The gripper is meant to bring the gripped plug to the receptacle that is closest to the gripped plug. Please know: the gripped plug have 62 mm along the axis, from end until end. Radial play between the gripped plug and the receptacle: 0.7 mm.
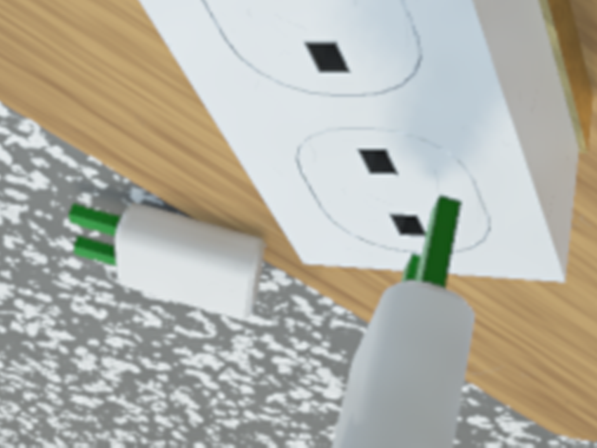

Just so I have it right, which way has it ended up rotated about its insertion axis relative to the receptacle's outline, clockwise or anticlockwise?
Clockwise

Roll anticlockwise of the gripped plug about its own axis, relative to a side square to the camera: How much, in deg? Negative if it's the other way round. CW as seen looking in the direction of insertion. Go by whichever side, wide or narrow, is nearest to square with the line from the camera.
-7.0

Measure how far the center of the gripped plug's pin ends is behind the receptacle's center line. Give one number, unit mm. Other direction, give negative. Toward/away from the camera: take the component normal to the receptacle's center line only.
-16

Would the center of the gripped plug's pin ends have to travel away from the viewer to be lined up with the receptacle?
Yes

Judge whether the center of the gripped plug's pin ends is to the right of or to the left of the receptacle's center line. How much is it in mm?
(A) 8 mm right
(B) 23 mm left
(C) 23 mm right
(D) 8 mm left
A
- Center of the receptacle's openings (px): [393, 194]
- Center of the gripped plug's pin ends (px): [432, 234]
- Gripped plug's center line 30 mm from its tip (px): [394, 415]
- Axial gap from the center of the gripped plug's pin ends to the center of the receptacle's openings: 14 mm
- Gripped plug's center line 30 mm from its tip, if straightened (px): [394, 415]
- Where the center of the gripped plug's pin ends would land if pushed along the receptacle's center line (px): [446, 163]
